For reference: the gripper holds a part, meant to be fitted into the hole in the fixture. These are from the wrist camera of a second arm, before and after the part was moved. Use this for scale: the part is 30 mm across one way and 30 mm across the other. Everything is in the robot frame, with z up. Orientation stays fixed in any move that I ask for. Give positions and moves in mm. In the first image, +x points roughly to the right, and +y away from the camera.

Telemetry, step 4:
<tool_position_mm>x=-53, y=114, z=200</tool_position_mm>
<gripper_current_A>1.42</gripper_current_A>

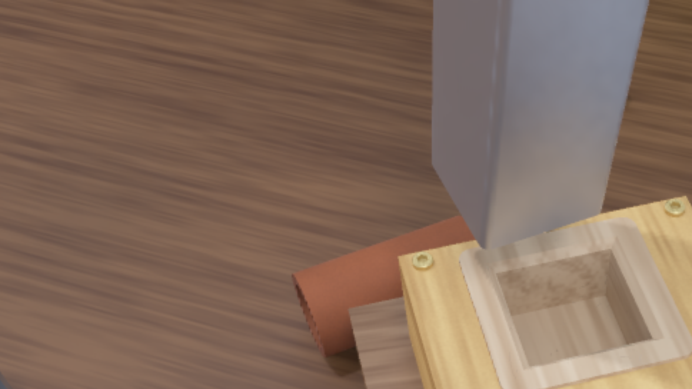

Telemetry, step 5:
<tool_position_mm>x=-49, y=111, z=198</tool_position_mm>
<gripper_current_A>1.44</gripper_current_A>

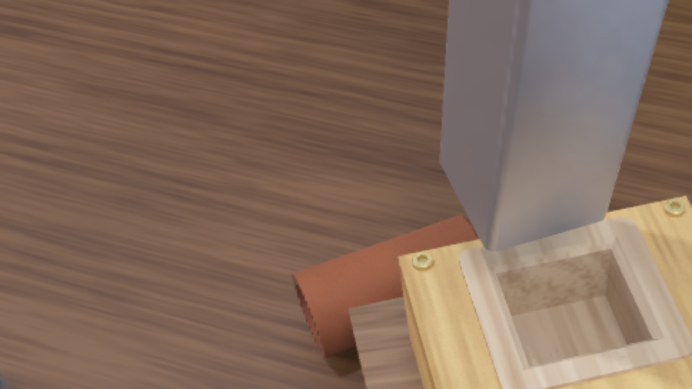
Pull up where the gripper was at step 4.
x=-53, y=114, z=200
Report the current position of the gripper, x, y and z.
x=-49, y=111, z=198
